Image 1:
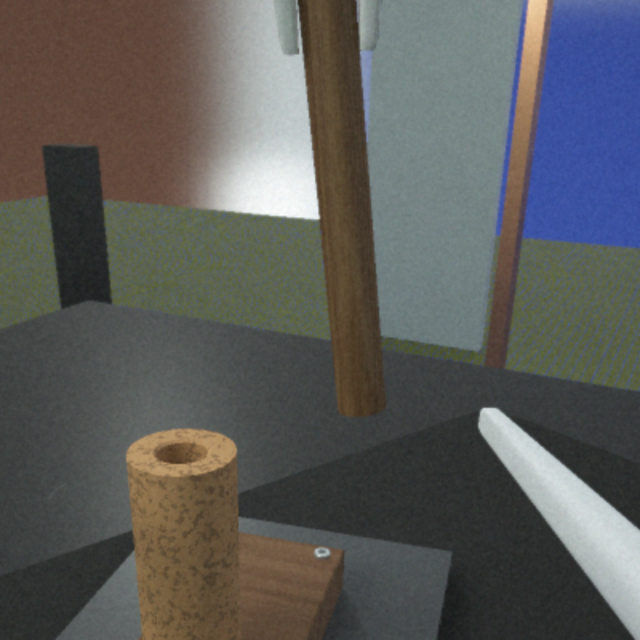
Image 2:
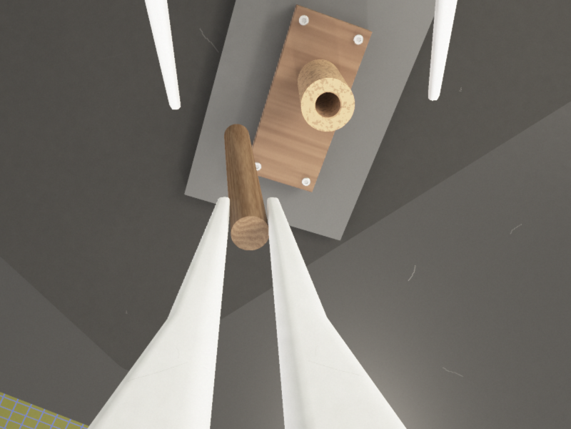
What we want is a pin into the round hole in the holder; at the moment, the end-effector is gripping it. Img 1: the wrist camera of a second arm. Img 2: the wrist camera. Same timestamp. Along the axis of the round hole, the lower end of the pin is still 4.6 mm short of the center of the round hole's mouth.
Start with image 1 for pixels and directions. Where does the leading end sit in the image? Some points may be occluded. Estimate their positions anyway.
(361, 408)

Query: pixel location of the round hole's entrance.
(182, 451)

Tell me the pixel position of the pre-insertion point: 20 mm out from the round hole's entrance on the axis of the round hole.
(176, 358)

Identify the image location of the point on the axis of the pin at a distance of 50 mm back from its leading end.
(341, 168)

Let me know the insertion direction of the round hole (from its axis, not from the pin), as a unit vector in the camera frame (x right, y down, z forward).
[-0.01, 0.91, 0.41]

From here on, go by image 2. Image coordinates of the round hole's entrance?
(327, 105)

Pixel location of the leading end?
(236, 136)

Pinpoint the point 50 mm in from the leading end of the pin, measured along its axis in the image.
(243, 181)

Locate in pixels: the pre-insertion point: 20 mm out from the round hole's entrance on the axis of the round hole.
(332, 116)

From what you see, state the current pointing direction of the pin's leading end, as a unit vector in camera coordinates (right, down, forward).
[-0.13, -0.44, 0.89]

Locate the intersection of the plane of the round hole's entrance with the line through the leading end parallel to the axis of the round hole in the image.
(237, 133)

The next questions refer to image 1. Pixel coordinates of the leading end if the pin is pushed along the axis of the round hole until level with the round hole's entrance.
(360, 427)

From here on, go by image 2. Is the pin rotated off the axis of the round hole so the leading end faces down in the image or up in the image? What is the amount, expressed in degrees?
up, 2.0°

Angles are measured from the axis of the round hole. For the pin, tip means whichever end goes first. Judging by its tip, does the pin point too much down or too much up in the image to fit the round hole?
up

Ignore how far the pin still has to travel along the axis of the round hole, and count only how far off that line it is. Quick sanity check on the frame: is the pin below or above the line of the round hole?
Below

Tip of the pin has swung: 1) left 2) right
1

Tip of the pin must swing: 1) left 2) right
2

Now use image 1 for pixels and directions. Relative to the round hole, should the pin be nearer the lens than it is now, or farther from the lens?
Nearer

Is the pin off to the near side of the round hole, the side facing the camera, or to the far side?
far
